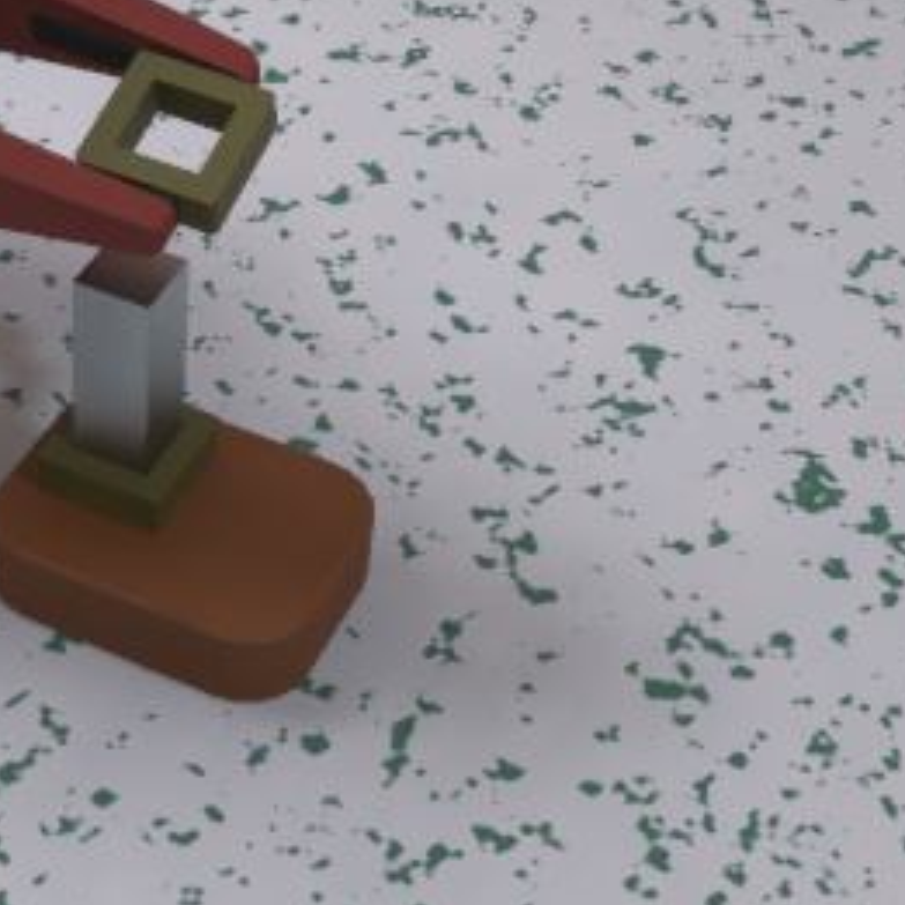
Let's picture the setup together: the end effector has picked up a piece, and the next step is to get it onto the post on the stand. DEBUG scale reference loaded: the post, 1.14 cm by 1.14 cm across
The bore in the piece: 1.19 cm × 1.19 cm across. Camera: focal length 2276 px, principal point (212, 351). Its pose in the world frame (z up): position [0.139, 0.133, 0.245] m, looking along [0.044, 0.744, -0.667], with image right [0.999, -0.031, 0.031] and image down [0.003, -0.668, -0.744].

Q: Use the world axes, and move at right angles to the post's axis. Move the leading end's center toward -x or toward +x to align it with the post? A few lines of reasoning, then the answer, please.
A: Move to the right ≈ -6.1 mm, along [1.00, -0.02, 0.00]
Move away from the viewer ≈ -3.3 mm, along [0.02, 1.00, 0.00]
x: -6.1 × 1.0 + -3.3 × 0.02 = -6.2 mm
So: -x

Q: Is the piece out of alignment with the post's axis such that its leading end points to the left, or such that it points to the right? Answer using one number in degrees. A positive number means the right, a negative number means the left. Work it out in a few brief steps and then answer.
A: Leading end at (179, 158)
10 mm back along its center line: (174, 108)
If it were straight, that would be at (181, 94)
The difference has a component of 6.6 px to the left
At about 7.95 px/mm, that's 6.6 / 7.95 = 0.8 mm
Its tail end leans asin(0.8 / 10) = 5° that way, so its leading end points to the right
So: 5

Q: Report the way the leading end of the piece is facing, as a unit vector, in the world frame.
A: [0.09, 0.24, -0.97]

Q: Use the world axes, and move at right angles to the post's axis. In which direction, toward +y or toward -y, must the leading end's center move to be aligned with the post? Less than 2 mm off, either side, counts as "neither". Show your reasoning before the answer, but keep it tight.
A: Move to the right ≈ -6.1 mm, along [1.00, -0.02, 0.00]
Move away from the viewer ≈ -3.3 mm, along [0.02, 1.00, 0.00]
y: -6.1 × -0.02 + -3.3 × 1.0 = -3.2 mm
So: -y

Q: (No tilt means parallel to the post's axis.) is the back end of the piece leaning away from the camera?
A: no

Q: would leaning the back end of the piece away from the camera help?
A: yes

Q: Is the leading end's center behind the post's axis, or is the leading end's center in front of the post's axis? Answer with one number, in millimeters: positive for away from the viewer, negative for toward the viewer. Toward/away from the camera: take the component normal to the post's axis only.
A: 3.3

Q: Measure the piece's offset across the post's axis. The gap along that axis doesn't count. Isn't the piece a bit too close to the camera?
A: No

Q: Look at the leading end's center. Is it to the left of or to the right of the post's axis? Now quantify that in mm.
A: 6.1 mm right

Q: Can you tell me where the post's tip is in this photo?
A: (131, 270)

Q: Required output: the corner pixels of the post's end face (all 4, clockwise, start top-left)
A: (114, 233), (189, 259), (148, 308), (72, 281)

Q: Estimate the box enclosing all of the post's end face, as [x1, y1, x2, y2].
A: [72, 233, 189, 308]

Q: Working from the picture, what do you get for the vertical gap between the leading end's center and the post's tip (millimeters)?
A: 16.2

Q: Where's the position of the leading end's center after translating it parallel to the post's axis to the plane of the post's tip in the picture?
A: (176, 255)
